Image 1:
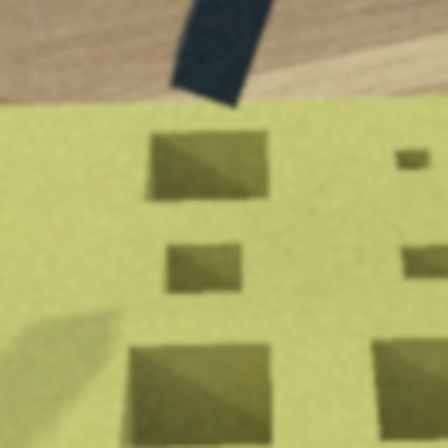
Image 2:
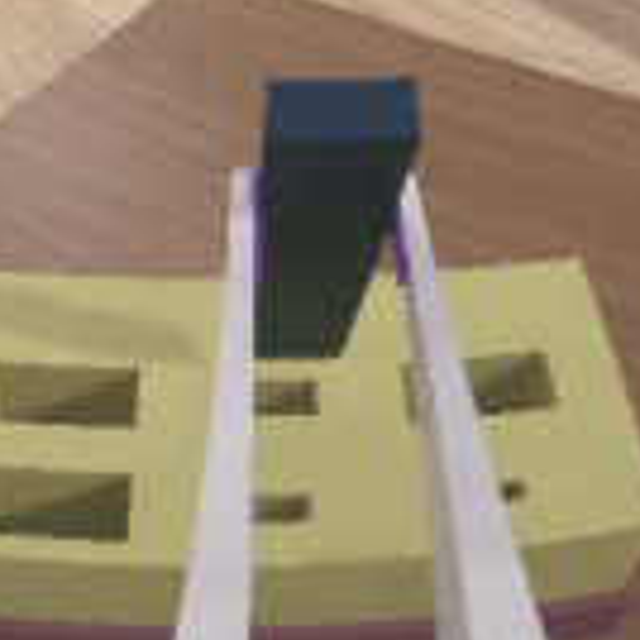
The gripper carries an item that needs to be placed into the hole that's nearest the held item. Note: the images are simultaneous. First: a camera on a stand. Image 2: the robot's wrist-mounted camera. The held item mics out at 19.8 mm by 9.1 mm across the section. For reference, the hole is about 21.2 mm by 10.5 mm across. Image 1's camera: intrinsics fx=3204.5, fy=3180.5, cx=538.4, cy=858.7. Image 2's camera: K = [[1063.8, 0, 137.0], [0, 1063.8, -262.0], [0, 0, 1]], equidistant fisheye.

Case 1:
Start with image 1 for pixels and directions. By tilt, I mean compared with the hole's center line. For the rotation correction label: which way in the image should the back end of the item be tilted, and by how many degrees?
Left, 21°
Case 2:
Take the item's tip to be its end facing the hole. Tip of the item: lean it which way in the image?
Right
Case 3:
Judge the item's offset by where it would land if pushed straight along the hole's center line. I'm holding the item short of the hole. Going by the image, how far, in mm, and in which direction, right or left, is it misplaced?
2 mm, right
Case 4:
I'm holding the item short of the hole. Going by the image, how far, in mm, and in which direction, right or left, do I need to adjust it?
2 mm, left
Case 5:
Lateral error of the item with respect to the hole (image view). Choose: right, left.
Right
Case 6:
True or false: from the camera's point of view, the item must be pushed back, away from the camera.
False
